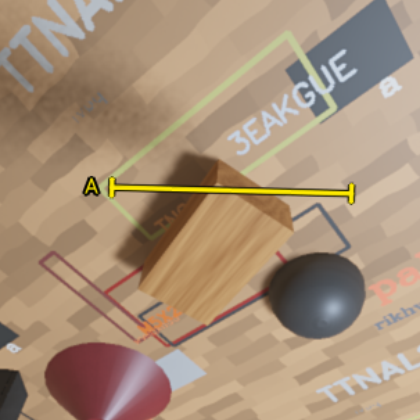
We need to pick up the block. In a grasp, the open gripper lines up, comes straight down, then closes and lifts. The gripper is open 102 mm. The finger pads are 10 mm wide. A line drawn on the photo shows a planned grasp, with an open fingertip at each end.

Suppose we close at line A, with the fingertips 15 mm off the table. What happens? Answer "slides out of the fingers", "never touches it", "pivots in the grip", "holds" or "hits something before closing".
slides out of the fingers
